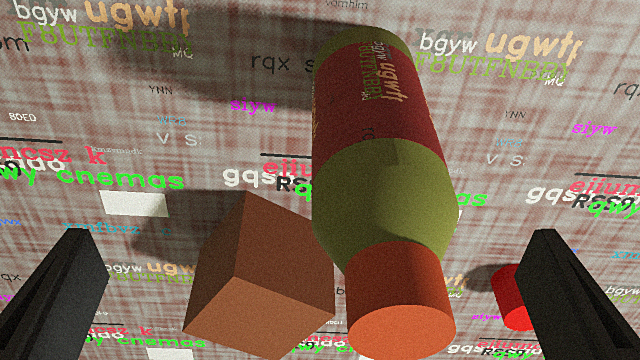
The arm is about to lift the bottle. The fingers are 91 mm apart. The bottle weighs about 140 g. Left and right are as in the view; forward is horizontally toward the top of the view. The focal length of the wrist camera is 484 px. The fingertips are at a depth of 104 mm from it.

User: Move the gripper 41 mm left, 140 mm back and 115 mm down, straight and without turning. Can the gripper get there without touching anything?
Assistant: No

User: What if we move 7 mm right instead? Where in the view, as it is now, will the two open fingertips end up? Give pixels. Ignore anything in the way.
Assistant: (134, 252) and (556, 252)

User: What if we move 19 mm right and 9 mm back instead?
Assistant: (198, 279) and (595, 279)

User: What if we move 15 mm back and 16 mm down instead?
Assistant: (138, 243) and (487, 243)

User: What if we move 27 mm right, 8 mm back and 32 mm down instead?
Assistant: (245, 182) and (573, 182)

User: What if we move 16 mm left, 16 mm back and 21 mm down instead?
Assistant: (83, 230) and (421, 230)
